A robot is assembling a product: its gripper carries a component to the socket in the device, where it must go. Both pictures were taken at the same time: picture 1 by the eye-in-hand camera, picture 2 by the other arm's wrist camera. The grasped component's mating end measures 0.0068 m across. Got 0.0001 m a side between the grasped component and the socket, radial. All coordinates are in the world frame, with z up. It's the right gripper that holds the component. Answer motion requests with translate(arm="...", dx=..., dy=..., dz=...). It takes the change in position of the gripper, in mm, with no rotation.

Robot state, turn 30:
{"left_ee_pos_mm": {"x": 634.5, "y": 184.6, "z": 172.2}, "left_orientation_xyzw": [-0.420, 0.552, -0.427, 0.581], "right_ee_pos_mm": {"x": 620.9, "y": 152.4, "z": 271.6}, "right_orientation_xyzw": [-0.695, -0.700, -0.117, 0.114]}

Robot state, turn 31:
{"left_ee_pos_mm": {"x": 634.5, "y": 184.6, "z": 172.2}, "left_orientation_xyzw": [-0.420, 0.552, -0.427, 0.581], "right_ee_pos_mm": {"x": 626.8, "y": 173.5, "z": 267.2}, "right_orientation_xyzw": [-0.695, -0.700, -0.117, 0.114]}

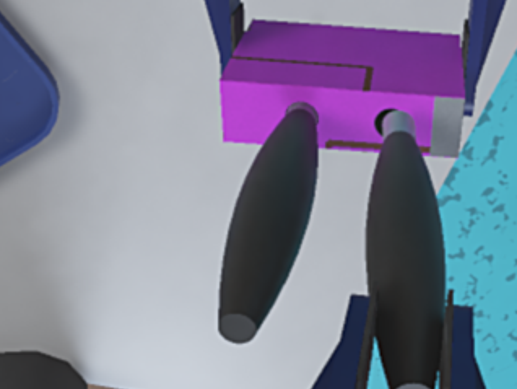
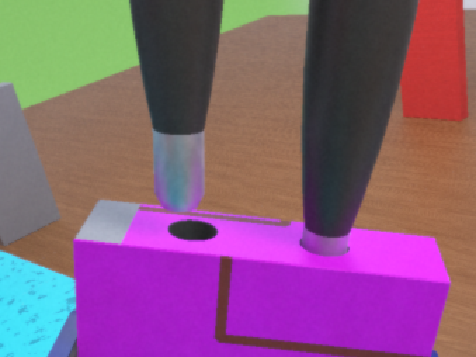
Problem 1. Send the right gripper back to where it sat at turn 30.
translate(arm="right", dx=-5.9, dy=-21.1, dz=4.4)
